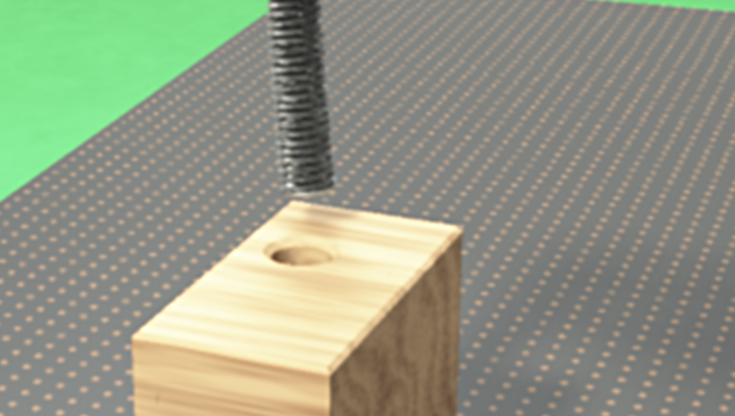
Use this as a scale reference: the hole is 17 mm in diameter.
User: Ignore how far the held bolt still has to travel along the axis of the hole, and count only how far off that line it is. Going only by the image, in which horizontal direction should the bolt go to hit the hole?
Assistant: Leftward
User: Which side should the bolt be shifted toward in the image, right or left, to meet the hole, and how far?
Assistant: Left, 2.0 mm
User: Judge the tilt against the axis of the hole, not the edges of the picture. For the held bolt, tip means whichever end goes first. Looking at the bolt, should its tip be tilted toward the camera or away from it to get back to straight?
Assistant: away
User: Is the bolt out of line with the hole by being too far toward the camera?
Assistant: No
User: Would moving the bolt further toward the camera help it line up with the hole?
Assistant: Yes
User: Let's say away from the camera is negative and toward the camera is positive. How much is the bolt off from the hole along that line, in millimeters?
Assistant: -19.1 mm
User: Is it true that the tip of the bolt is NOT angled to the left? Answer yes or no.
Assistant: yes
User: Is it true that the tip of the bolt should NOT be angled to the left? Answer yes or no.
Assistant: no
